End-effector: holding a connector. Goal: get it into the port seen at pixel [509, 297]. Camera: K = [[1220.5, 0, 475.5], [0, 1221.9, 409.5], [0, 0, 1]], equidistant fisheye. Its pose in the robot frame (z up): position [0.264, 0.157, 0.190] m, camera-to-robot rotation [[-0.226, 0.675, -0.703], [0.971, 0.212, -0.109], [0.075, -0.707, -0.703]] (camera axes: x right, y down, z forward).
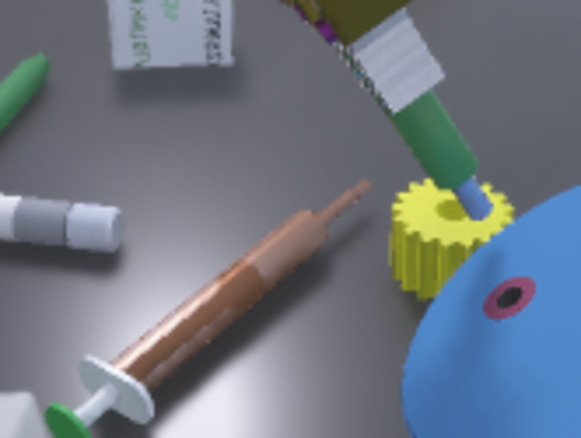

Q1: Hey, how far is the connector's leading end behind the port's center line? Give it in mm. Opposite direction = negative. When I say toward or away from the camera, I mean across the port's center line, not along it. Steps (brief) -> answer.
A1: Tip at x=483, y=214, port at x=509, y=297
Gap along the axis ≈ 6.3 mm
Pushed straight in, it lands at x=497, y=236
Its miss has a component of 57.9 px away from the viewer
Scale that way ≈ 2.76 px/mm
Offset = 57.9 / 2.76 = 21.0 mm
Answer: 21.0

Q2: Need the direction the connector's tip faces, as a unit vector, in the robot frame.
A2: [-0.11, 0.53, -0.84]

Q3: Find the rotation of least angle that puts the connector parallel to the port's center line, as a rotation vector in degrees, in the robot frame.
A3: [0, 0, 0]

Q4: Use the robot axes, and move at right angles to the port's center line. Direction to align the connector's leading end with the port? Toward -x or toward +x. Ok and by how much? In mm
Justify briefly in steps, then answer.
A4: Move to the right ≈ -4.8 mm, along [-0.50, 0.70, 0.51]
Move away from the viewer ≈ -20.9 mm, along [-0.86, -0.48, -0.18]
x: -4.8 × -0.5 + -20.9 × -0.86 = 20.4 mm
Answer: 20.4 mm +x

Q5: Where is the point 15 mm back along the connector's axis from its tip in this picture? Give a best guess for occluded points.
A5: x=446, y=159

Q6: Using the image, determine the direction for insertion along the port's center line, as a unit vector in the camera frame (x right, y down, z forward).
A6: [0.48, 0.63, 0.61]

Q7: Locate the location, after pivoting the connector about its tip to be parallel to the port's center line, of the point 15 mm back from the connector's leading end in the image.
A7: x=446, y=159

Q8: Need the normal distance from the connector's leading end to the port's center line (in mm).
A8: 21.5
